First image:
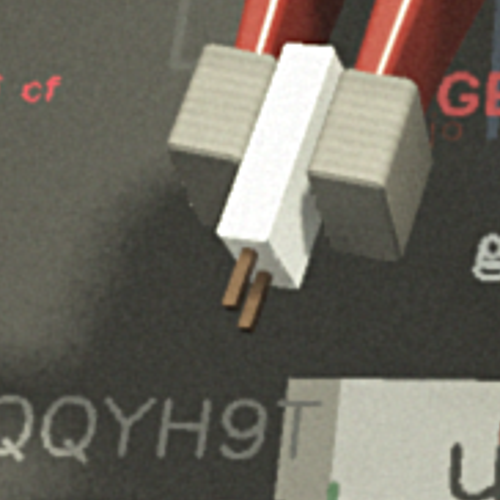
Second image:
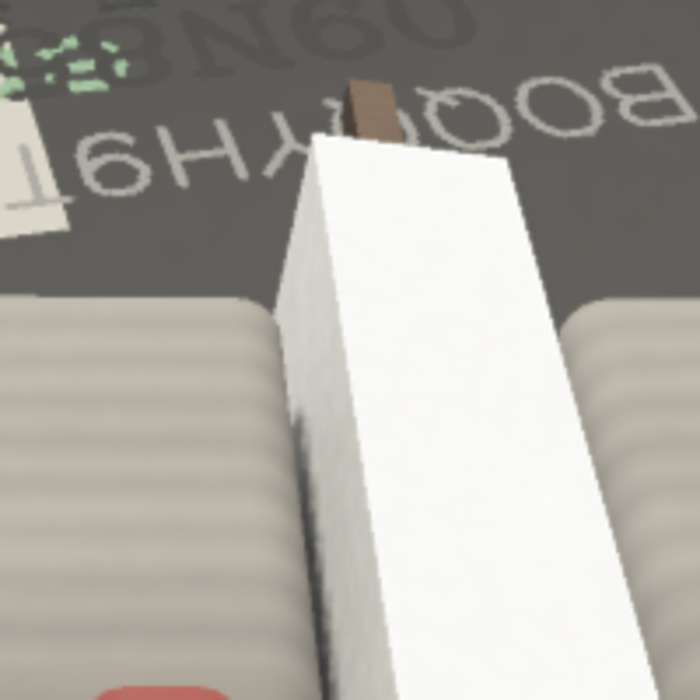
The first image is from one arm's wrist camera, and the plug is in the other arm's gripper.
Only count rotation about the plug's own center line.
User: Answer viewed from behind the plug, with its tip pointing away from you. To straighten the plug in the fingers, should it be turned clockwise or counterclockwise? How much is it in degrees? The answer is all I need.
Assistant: 8° counterclockwise
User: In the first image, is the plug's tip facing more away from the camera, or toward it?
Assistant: Toward
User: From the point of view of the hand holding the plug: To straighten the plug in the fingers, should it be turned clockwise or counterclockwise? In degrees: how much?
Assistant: 8° counterclockwise
